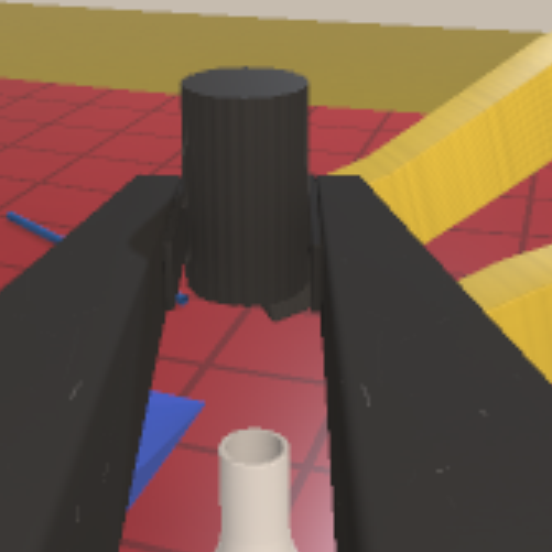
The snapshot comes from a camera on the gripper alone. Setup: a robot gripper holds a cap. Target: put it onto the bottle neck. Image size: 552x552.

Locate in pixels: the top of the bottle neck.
(254, 446)
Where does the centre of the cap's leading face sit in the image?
(247, 280)
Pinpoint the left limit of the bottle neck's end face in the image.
(218, 446)
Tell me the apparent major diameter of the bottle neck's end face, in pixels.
71 px
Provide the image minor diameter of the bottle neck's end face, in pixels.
39 px
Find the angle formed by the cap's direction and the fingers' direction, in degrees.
90.0°
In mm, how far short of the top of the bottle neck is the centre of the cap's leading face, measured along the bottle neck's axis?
28 mm
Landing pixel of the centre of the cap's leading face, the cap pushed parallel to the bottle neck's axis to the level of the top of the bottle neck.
(249, 448)
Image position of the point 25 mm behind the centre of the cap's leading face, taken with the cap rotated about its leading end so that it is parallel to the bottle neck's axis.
(245, 104)
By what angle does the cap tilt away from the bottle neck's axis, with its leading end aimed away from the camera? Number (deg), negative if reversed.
+0.1
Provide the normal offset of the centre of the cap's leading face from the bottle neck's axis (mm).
1 mm
